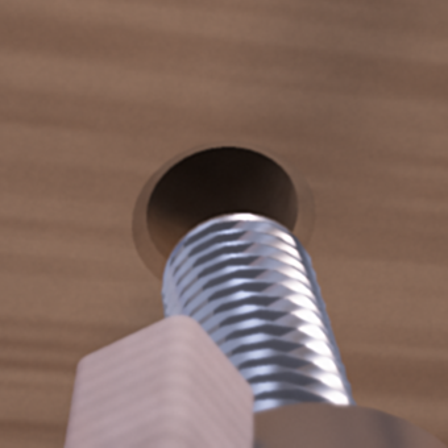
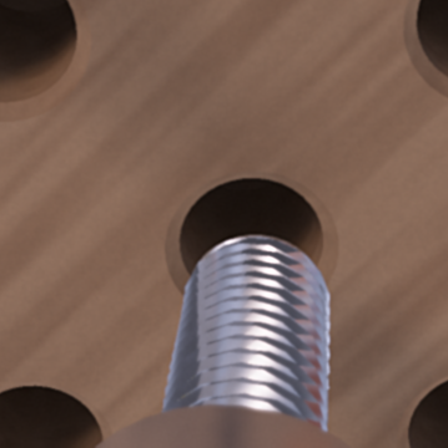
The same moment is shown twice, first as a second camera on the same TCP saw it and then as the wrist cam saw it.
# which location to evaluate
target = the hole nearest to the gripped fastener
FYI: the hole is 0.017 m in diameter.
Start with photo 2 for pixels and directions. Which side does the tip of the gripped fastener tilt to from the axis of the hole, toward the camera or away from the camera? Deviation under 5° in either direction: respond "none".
none

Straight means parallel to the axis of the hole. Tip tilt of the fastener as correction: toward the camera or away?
As correction, the tip should be tilted 3° toward the camera.

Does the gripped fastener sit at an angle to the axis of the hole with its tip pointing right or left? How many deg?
right, 5°
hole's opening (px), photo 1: (224, 221)
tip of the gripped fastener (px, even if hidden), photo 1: (236, 278)
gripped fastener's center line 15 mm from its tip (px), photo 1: (253, 356)
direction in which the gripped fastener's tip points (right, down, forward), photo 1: [-0.13, -0.31, 0.94]
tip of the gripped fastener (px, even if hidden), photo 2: (257, 296)
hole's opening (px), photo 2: (251, 249)
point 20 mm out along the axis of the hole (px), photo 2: (259, 344)
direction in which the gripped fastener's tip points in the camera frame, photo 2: [0.09, -0.29, 0.95]
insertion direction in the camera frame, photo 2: [0.00, -0.34, 0.94]
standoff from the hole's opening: 10 mm
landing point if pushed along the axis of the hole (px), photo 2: (253, 250)
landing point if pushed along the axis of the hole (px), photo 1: (225, 222)
